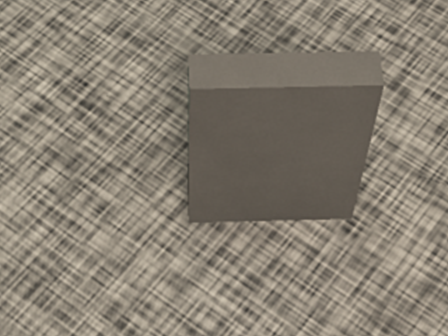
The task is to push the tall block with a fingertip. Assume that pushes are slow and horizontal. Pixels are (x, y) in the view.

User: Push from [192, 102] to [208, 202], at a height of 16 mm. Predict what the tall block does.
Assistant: It slides, and turns counterclockwise by about 30° (seen from above).
